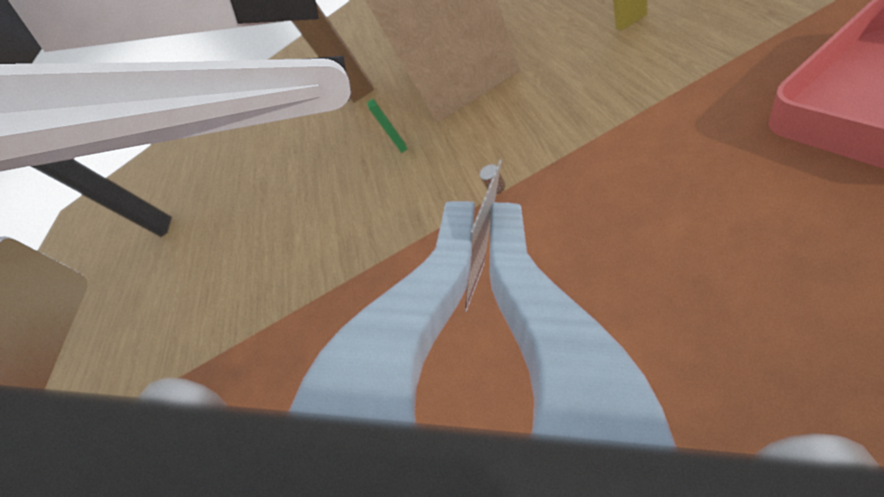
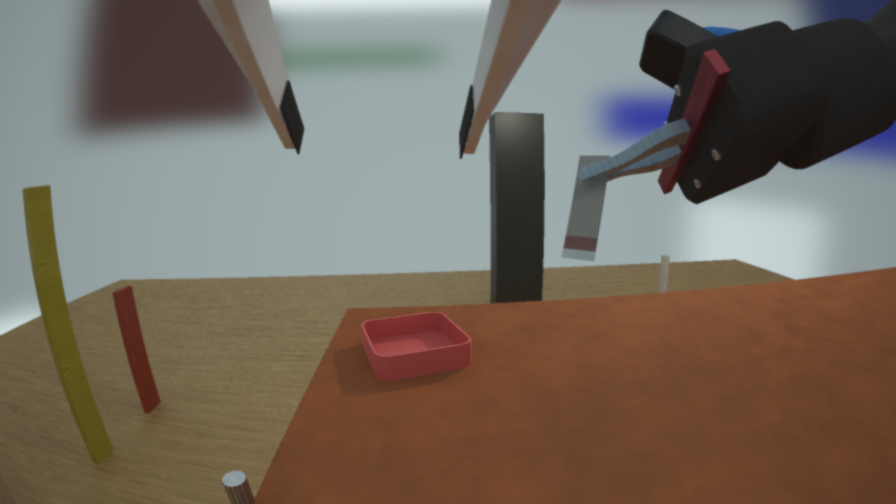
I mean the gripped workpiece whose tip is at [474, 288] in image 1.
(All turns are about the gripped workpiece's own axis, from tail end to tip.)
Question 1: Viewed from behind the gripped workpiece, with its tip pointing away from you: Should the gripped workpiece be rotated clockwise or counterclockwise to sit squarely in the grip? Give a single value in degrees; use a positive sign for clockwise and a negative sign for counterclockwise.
-17

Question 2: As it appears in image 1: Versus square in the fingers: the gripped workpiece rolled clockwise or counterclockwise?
Clockwise

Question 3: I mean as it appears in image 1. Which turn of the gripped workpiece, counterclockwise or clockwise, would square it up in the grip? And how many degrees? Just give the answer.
Counterclockwise, 17 degrees

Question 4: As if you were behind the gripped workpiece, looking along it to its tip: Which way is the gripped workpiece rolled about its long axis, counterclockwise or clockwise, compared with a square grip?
Clockwise
